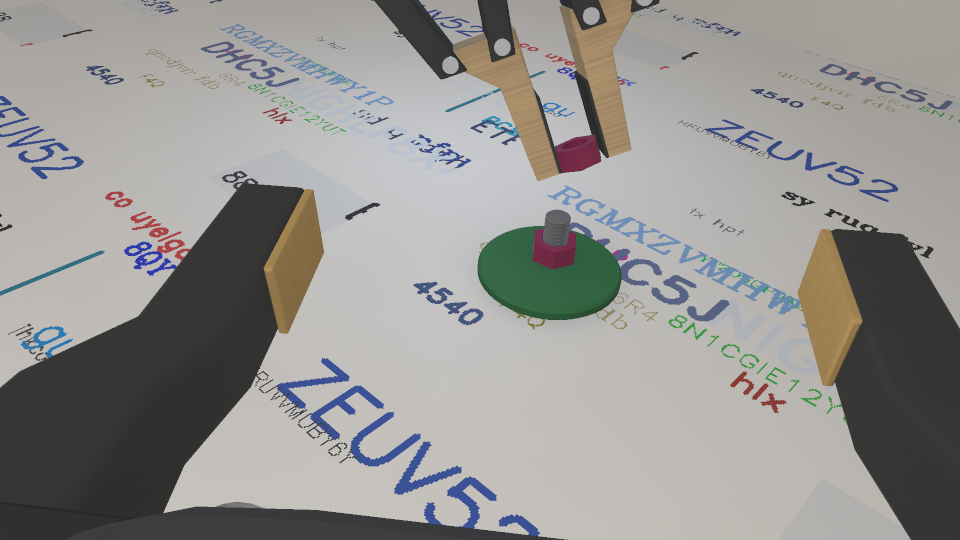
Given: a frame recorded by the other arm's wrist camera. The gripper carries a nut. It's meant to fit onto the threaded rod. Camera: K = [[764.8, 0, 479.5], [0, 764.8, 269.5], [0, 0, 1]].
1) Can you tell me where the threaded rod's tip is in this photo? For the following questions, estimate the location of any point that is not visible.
(558, 216)
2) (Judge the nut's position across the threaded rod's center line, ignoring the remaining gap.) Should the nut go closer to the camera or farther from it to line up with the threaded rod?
Closer
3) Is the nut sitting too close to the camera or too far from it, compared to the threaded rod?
Too far
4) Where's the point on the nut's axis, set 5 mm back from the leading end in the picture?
(576, 149)
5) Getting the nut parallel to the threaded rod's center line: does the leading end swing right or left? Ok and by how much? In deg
left, 24°
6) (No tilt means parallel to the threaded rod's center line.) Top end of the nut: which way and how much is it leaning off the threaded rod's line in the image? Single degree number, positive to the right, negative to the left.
-24°
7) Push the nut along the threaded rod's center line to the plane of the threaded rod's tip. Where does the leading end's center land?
(576, 195)
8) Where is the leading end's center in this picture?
(580, 164)
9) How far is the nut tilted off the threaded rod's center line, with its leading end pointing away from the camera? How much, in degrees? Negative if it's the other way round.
-11
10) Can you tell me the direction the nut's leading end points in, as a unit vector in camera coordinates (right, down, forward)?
[0.32, 0.88, 0.36]
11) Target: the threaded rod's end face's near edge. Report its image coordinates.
(557, 223)
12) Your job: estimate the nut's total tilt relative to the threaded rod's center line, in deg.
26°
